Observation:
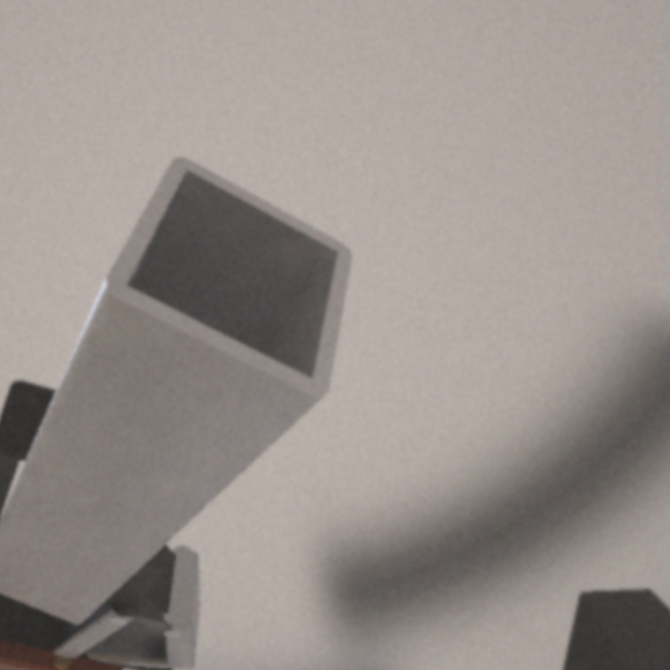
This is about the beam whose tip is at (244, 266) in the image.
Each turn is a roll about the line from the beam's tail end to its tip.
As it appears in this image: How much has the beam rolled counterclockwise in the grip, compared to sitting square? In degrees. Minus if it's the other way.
-8

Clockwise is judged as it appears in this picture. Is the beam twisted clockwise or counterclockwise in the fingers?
clockwise

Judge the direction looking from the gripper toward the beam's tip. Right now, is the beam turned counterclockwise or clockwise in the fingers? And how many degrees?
counterclockwise, 8°
